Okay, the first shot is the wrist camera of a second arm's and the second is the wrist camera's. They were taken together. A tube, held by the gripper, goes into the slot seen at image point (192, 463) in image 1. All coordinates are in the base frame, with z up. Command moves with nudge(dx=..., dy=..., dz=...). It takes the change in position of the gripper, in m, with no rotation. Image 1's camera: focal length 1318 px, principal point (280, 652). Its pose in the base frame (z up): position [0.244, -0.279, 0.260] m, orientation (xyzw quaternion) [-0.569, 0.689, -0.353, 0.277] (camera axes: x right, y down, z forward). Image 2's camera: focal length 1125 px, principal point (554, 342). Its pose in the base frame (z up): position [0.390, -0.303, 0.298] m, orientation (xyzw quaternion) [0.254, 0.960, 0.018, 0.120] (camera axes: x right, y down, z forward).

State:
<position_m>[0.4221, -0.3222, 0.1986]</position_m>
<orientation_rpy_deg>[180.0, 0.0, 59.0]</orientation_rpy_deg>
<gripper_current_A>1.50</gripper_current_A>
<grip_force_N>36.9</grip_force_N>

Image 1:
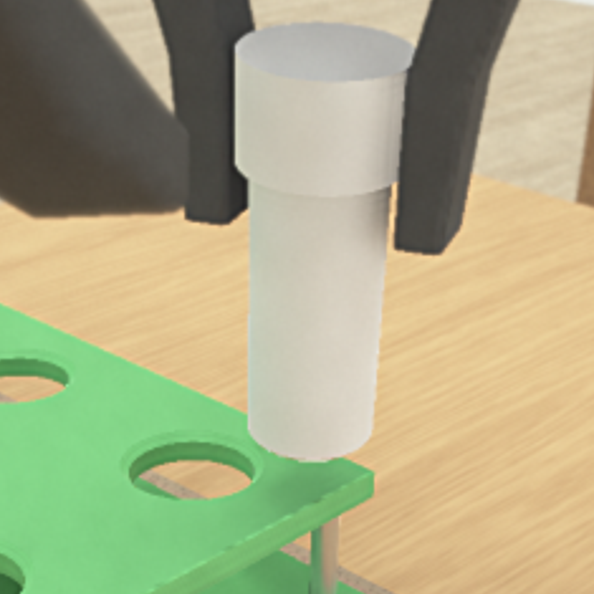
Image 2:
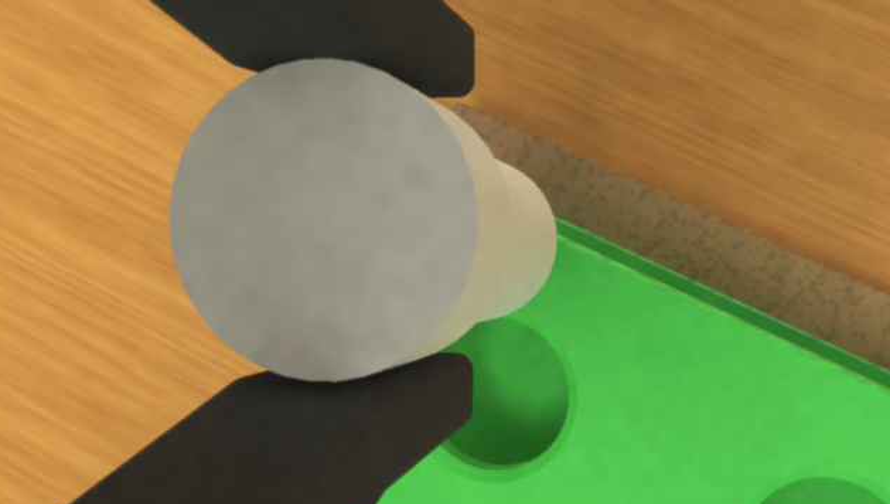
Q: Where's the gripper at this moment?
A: [0.4221, -0.3222, 0.1986]
